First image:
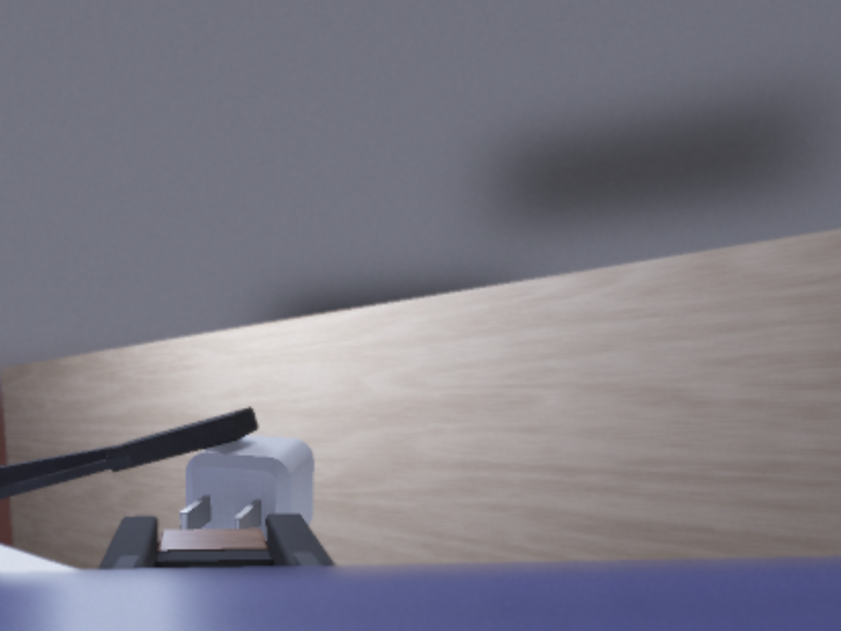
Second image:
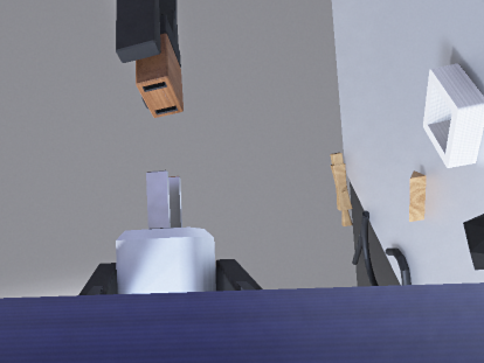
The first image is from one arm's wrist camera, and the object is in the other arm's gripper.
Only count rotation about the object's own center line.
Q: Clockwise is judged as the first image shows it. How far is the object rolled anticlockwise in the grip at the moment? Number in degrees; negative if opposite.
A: -18.3
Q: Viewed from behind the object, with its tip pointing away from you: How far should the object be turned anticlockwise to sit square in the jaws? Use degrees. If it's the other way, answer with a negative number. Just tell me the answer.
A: -18.3
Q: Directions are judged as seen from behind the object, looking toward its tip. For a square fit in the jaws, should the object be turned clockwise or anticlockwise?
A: Clockwise
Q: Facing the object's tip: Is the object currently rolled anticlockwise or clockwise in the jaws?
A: Clockwise
